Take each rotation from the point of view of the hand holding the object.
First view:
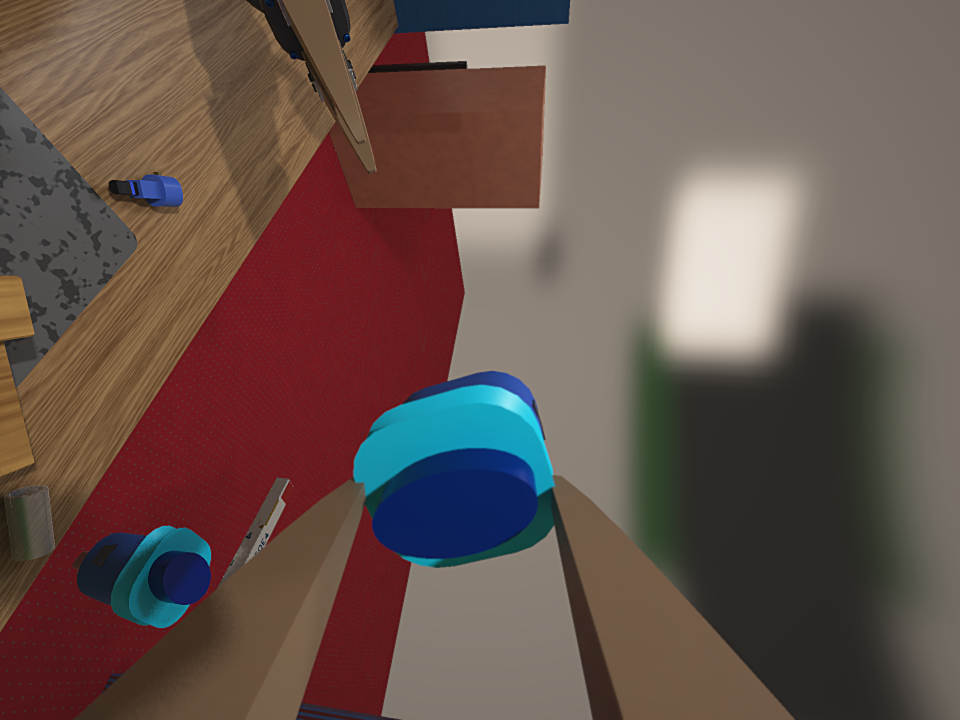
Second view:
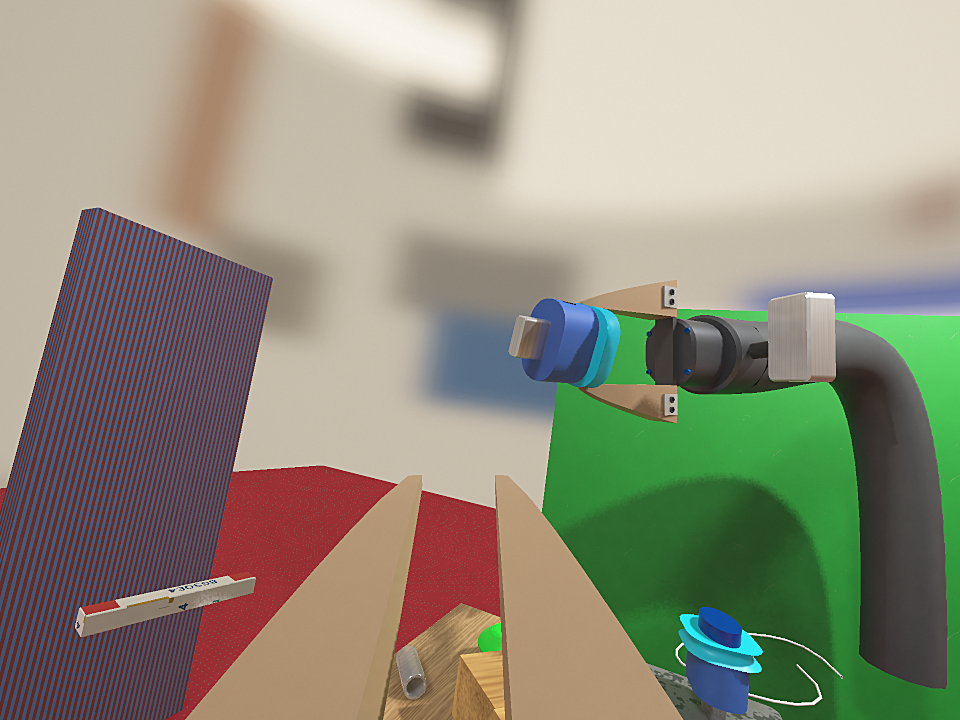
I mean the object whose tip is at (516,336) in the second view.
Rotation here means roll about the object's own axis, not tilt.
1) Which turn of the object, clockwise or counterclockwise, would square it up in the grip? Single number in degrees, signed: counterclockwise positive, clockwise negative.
-18

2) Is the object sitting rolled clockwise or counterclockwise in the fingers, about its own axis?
counterclockwise
